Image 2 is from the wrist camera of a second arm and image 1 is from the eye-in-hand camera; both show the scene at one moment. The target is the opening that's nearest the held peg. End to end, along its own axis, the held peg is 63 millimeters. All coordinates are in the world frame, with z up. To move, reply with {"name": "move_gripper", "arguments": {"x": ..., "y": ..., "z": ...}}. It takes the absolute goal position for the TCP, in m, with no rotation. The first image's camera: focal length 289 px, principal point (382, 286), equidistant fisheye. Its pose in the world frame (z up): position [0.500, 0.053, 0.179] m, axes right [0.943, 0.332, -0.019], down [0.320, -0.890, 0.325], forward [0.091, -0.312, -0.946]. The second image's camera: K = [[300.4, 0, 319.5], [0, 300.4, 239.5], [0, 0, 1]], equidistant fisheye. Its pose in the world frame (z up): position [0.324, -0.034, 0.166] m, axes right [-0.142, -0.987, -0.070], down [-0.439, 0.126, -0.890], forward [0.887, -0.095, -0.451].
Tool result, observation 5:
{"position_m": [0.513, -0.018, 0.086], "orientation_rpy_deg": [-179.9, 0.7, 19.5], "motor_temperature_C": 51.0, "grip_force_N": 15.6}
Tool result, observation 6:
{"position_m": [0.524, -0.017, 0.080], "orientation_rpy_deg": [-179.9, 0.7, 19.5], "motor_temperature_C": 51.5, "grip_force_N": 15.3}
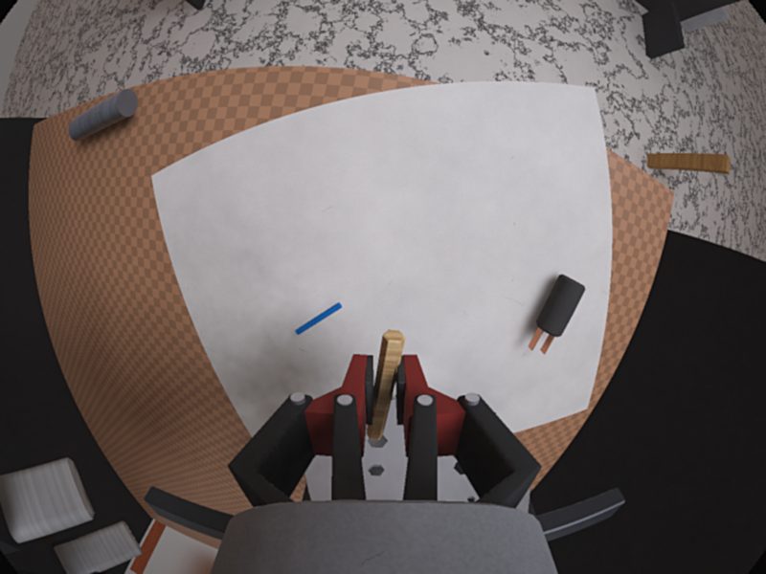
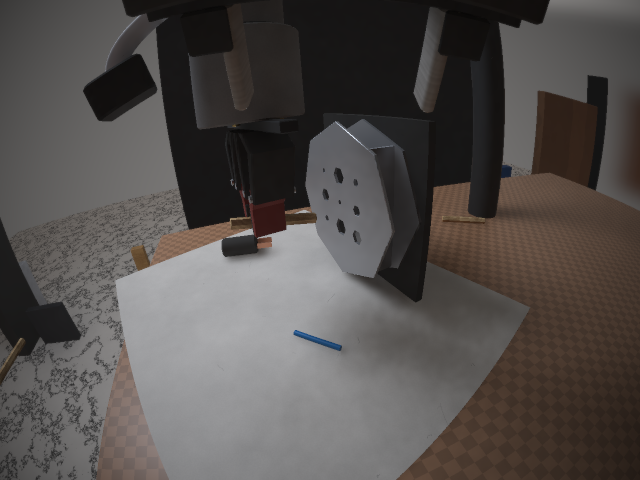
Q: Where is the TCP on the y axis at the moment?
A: -0.017
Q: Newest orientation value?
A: [-179.9, 0.7, 19.5]
